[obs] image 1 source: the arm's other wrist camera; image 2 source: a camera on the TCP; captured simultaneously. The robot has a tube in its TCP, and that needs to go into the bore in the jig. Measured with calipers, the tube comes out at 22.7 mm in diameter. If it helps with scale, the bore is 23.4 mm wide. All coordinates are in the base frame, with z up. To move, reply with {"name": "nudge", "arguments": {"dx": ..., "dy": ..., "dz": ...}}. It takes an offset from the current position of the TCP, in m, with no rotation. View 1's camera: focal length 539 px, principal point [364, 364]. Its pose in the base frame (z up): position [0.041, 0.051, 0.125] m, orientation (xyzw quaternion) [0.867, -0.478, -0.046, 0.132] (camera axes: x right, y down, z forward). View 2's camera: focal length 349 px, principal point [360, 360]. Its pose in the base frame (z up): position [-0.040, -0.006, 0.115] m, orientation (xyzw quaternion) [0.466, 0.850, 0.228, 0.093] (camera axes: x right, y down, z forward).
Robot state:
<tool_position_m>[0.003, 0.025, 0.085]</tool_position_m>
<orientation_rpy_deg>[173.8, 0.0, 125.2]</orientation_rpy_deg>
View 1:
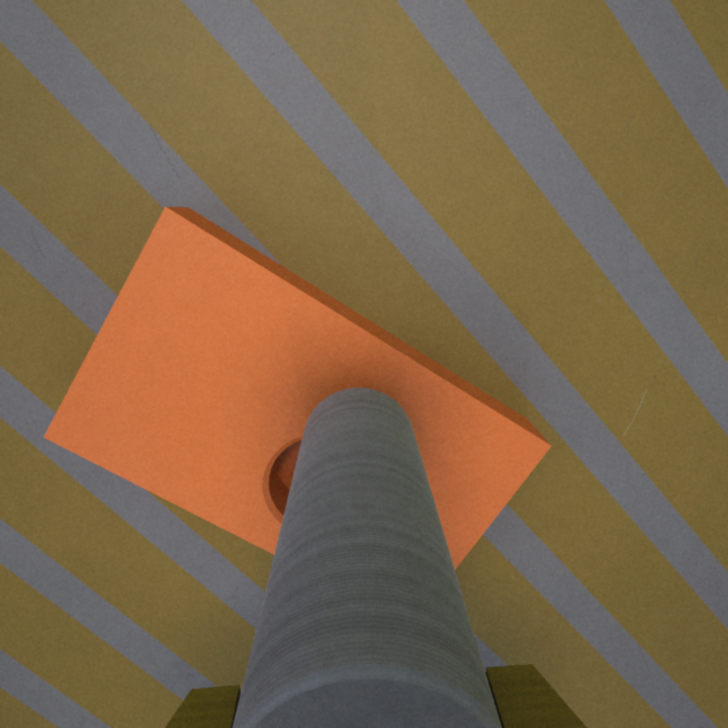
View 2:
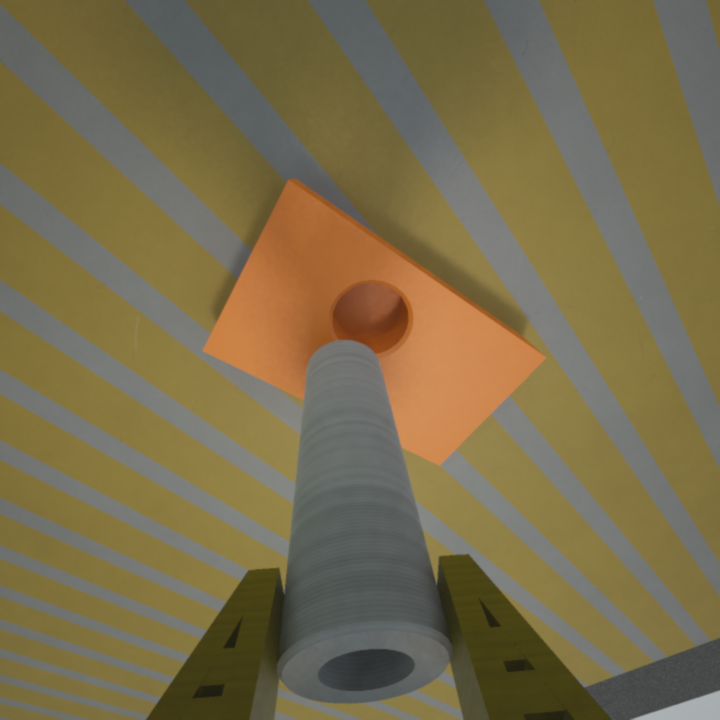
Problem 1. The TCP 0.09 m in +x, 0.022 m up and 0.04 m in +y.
{"name": "nudge", "arguments": {"dx": 0.090, "dy": 0.040, "dz": 0.022}}
